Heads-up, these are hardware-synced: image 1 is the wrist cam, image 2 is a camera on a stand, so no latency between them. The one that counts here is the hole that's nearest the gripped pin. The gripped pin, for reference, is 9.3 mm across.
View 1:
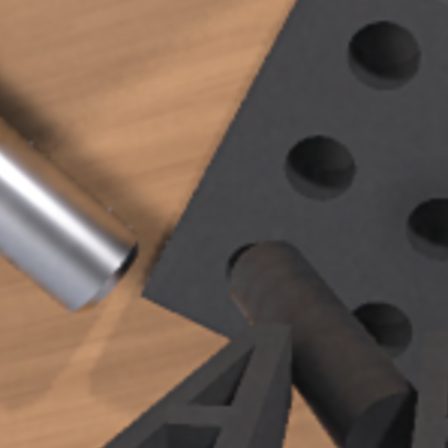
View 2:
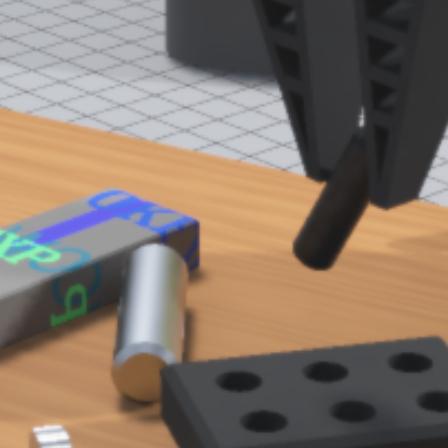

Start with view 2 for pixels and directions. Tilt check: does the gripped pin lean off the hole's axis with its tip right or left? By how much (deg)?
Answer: left, 21 degrees
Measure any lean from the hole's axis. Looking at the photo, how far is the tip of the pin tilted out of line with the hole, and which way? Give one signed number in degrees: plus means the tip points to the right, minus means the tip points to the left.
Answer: -21°
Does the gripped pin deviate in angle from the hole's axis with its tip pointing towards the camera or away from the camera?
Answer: away
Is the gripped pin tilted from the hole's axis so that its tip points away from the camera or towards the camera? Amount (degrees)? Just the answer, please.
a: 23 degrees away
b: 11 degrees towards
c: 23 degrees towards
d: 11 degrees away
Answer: a
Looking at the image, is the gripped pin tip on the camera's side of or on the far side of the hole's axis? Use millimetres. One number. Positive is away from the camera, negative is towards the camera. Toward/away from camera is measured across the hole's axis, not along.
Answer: 1
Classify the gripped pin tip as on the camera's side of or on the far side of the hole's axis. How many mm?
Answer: far side, 1 mm
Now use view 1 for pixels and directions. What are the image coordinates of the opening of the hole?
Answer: x=320, y=168
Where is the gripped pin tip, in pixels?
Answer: x=267, y=276
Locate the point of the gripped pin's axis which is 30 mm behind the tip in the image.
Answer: x=379, y=422
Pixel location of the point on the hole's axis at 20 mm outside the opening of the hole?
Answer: x=298, y=242
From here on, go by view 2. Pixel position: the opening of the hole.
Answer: x=325, y=372
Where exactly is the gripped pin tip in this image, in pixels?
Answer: x=313, y=252
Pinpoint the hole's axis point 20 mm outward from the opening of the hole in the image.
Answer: x=327, y=281
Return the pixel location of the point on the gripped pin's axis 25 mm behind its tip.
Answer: x=361, y=168
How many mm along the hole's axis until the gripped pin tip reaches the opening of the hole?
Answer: 26 mm
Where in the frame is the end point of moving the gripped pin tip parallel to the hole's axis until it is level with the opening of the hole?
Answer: x=311, y=369
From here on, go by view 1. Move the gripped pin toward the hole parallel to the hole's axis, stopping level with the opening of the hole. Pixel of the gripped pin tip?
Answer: x=300, y=176
